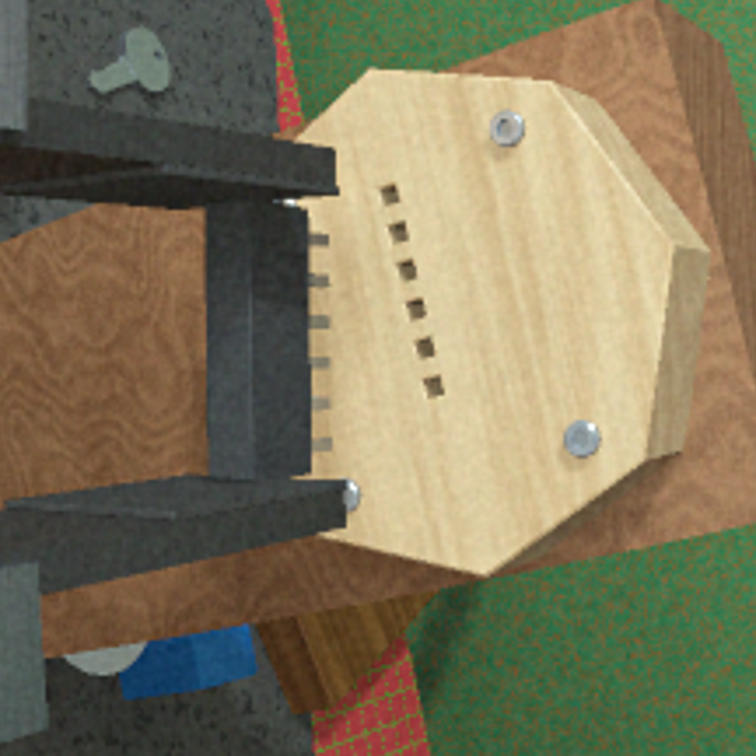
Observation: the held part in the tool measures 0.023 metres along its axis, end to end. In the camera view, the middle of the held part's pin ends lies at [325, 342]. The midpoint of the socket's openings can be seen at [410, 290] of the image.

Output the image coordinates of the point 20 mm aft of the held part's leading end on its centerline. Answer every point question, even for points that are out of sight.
[239, 340]
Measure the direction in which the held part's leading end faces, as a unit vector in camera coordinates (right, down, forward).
[0.44, 0.02, 0.90]
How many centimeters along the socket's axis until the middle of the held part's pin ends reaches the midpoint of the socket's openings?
0.8 cm
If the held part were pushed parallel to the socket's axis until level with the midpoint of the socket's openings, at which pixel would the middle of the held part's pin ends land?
[358, 342]
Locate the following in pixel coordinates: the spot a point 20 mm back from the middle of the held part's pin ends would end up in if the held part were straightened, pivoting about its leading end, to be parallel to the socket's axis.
[234, 343]
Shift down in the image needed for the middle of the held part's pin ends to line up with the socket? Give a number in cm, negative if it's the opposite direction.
-0.7
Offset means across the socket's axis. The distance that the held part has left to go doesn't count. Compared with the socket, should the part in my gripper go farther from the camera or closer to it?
It should go closer to the camera.
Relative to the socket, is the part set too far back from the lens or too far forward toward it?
Too far back from the lens, 8 mm.
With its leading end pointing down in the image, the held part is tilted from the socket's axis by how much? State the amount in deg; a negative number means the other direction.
1
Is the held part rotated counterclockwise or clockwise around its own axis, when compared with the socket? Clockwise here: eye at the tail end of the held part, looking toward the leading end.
clockwise
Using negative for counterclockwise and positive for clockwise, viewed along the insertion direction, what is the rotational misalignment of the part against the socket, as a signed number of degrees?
+13°
